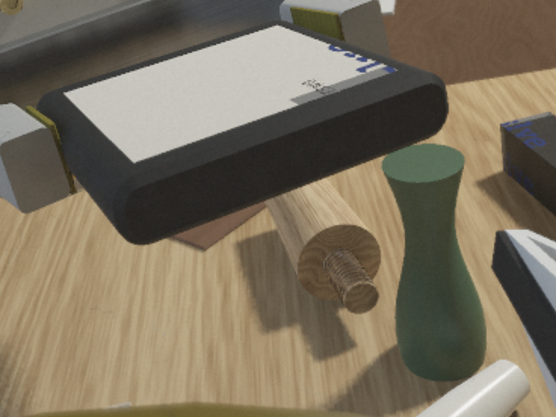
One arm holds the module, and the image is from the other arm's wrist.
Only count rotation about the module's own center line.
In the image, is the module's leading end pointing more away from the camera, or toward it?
Toward
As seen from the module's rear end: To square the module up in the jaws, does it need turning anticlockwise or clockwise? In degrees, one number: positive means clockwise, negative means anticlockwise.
2
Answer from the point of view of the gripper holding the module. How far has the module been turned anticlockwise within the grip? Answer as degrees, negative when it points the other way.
2
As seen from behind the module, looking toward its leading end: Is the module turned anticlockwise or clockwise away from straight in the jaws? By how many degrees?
Anticlockwise, 2 deg
